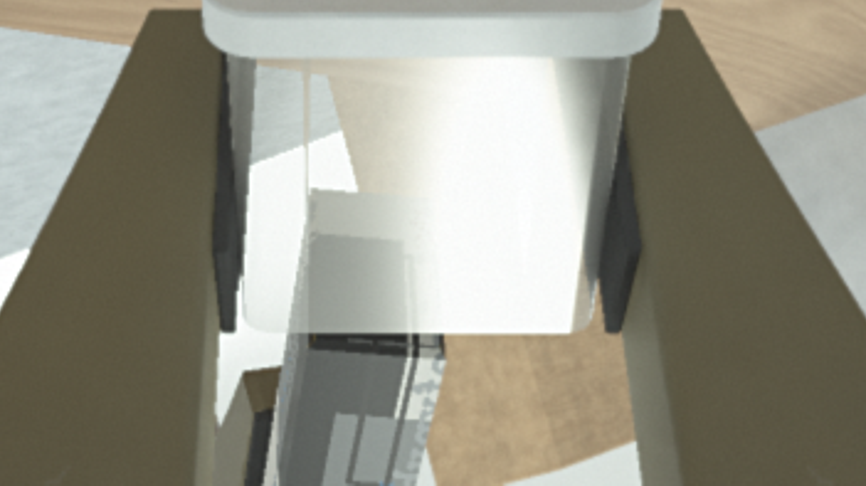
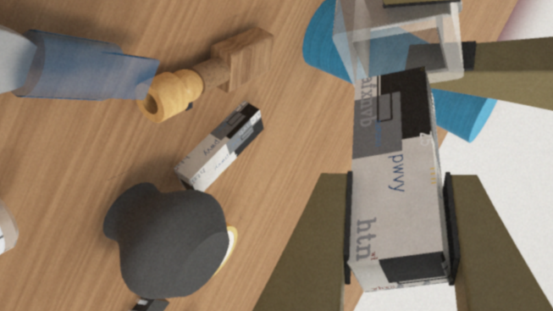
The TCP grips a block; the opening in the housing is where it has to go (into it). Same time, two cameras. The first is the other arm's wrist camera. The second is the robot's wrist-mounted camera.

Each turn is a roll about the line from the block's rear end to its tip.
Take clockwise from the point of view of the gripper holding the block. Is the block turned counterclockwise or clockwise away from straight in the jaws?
counterclockwise
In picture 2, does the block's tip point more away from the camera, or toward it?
away
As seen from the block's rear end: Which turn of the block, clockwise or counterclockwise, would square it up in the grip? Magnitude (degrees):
15.5° clockwise
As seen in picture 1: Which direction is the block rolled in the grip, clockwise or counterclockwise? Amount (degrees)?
15.5° clockwise
